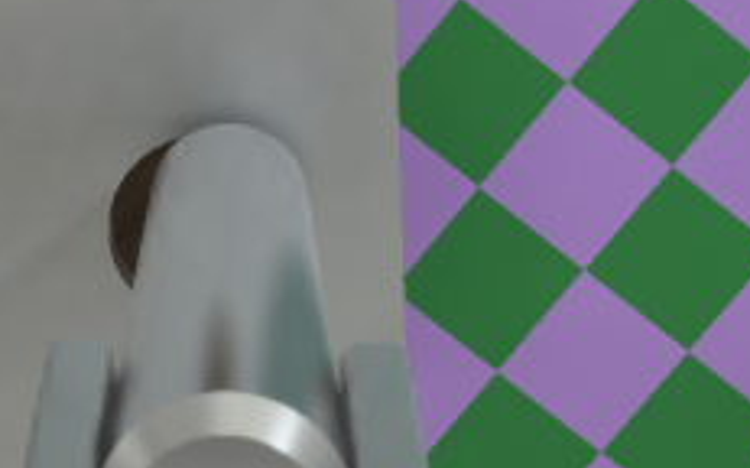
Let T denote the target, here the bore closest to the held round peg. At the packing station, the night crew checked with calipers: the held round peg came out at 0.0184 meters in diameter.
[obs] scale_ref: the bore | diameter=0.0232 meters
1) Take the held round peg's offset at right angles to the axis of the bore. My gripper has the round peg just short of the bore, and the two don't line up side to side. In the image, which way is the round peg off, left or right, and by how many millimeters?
Right, 3 mm
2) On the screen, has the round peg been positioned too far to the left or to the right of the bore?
It has been positioned too far to the right.
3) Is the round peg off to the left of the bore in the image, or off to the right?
It's off to the right.
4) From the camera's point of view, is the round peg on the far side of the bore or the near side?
The near side
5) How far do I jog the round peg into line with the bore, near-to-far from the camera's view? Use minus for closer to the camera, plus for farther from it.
+5 mm
